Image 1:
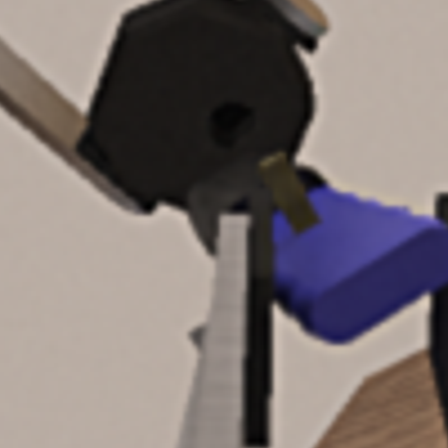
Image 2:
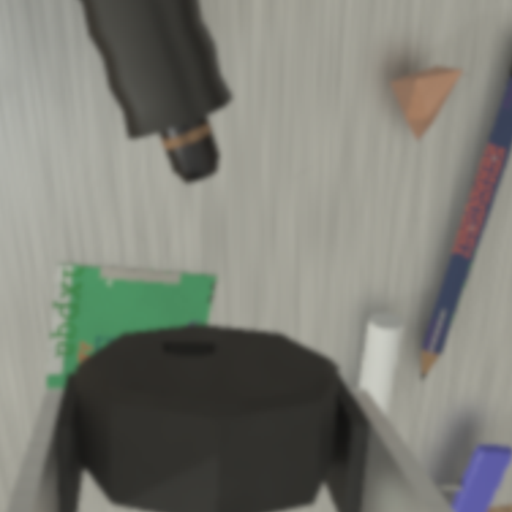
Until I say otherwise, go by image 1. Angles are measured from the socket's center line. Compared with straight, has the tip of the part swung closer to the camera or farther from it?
farther
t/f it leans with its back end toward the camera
true
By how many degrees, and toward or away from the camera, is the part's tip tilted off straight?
19.7 degrees, away from the camera.
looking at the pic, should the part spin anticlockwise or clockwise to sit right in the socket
anticlockwise
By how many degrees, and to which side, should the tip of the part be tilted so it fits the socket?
8.5° to the right
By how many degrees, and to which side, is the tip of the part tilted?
8.5° to the left
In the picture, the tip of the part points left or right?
left
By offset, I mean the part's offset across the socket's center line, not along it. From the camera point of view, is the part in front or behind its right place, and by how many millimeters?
Behind, 2.6 mm
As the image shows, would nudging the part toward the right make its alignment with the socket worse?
Yes
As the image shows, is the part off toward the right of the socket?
Yes
